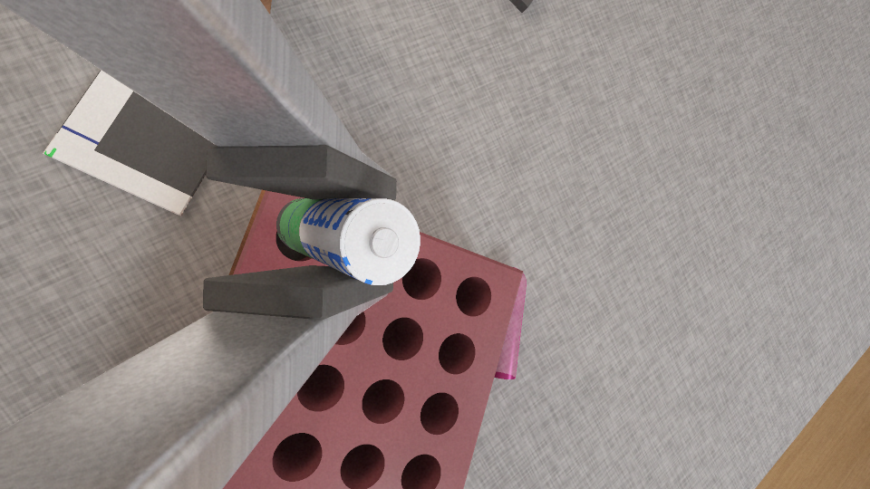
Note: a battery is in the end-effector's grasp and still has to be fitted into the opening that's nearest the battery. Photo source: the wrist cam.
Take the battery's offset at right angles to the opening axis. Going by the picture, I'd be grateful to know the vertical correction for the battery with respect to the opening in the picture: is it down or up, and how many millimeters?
Down, 3 mm
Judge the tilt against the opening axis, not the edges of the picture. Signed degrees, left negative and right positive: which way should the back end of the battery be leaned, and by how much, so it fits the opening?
-10°
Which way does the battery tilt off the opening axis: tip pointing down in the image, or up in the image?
Up
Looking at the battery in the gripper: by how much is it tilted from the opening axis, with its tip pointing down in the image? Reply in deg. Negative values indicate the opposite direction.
-7
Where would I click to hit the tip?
(304, 225)
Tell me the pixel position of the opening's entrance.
(300, 237)
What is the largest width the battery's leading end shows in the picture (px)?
54 px
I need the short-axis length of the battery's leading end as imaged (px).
53 px
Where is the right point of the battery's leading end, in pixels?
(330, 225)
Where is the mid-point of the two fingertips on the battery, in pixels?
(351, 233)
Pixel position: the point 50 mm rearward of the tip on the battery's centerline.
(356, 236)
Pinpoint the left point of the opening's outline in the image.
(275, 237)
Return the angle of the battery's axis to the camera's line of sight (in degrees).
14°
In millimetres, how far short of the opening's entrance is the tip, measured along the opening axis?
Unclear when looking along the axis: about 16 to 35 mm. A side view would settle it.
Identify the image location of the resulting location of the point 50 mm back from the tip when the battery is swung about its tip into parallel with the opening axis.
(320, 208)
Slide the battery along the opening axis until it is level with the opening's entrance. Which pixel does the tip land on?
(298, 230)
